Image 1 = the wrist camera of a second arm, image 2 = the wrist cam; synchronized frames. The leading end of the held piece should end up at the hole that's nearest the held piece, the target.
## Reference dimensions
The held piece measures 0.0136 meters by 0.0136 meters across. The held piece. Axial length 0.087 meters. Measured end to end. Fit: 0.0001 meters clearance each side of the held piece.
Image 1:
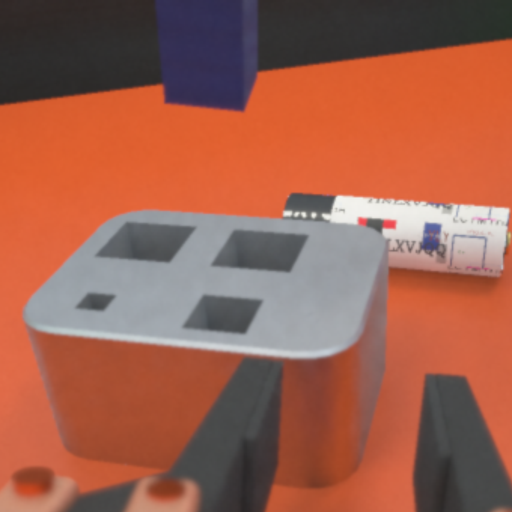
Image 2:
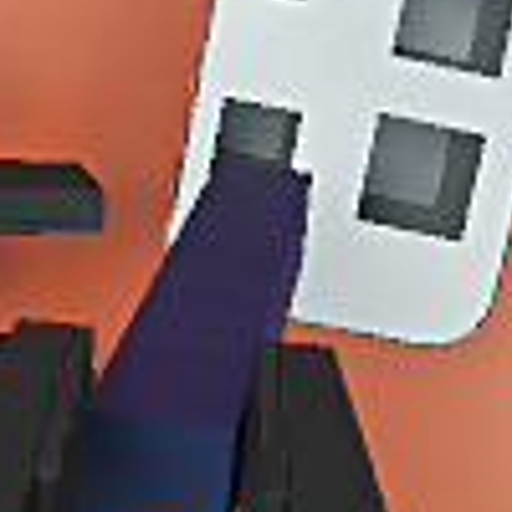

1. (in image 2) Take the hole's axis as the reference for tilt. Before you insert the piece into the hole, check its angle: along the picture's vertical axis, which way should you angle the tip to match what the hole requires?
Down
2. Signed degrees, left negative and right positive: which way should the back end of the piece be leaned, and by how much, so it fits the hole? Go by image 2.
+8°
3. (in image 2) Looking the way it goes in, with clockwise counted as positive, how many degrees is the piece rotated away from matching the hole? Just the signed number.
-6
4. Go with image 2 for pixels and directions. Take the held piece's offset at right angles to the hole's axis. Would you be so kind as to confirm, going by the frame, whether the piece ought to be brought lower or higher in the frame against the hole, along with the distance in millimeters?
Higher, 3.0 mm
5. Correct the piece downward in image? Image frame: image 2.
No
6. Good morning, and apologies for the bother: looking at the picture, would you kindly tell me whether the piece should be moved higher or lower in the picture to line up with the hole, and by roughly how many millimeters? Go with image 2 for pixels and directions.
Higher, by 3.0 mm
